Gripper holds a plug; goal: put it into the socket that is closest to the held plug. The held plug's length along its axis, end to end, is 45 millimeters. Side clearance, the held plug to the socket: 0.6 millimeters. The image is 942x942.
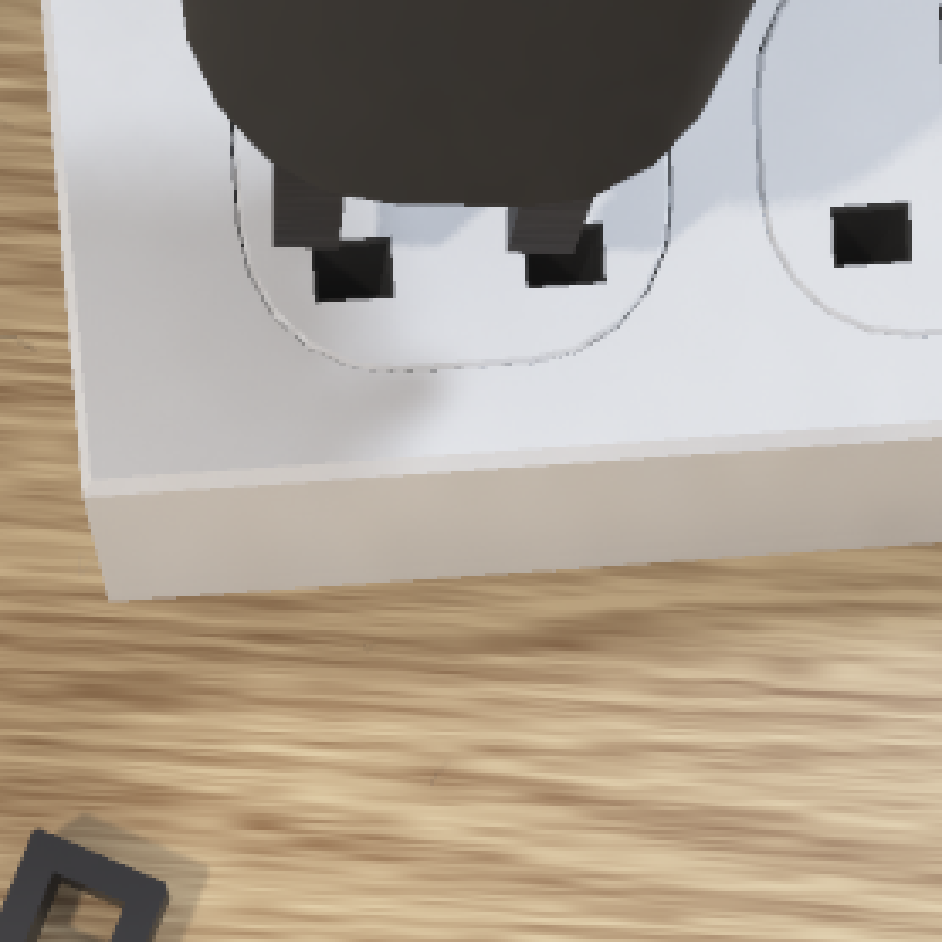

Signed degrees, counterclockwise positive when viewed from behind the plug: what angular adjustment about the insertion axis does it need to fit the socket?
+5

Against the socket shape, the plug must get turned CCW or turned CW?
CCW

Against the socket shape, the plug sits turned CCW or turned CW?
CW

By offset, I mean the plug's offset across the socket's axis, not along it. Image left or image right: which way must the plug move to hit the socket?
Image right

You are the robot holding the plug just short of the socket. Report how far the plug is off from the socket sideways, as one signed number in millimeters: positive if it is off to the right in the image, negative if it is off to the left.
-3 mm

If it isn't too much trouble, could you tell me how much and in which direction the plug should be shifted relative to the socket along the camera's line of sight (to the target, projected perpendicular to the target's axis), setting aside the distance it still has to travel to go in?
6 mm away from the camera

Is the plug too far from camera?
No

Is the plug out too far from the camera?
No
